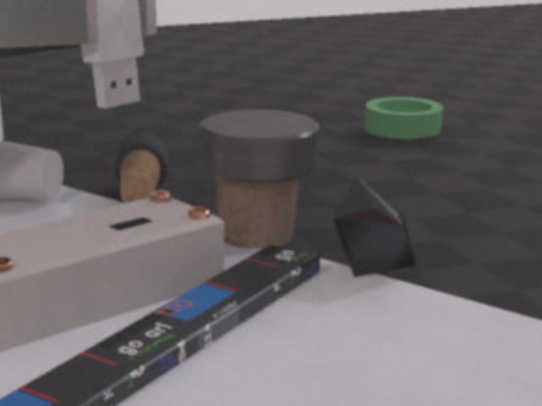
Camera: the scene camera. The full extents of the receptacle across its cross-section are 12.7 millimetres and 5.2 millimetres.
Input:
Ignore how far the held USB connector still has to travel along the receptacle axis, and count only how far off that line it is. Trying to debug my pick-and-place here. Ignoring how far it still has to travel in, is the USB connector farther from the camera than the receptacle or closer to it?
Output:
Farther
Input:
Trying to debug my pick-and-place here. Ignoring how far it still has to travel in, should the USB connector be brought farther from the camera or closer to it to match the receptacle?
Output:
Closer
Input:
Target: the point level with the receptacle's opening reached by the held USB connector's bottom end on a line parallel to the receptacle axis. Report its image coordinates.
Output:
(123, 221)
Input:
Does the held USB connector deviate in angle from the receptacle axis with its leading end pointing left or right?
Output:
Right
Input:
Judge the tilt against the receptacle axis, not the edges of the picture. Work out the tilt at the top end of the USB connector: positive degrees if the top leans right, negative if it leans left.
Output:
-4°
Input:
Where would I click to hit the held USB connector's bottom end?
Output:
(119, 104)
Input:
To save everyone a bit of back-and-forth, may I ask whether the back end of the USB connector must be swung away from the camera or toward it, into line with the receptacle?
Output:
Toward
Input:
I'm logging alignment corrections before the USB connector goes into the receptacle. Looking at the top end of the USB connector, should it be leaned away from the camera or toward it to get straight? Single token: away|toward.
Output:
toward
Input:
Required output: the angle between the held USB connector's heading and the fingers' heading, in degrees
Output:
84°
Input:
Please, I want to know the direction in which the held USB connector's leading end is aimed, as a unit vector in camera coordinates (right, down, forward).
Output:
[0.10, 0.89, 0.44]
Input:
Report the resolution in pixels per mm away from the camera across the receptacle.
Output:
1.1
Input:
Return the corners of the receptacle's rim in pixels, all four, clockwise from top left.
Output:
(108, 226), (143, 217), (153, 221), (118, 230)
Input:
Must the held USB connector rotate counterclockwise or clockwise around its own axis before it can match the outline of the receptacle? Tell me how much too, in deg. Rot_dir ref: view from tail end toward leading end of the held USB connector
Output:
Clockwise, 3°
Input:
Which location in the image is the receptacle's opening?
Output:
(131, 223)
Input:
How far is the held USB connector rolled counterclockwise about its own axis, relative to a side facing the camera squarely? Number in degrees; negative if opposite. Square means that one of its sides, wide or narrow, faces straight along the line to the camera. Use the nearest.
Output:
35
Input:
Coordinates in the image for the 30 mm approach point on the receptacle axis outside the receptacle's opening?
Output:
(127, 121)
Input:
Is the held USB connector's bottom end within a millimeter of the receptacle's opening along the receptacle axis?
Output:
No
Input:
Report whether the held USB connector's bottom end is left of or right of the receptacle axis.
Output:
Left
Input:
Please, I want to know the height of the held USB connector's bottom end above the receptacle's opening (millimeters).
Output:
34 mm
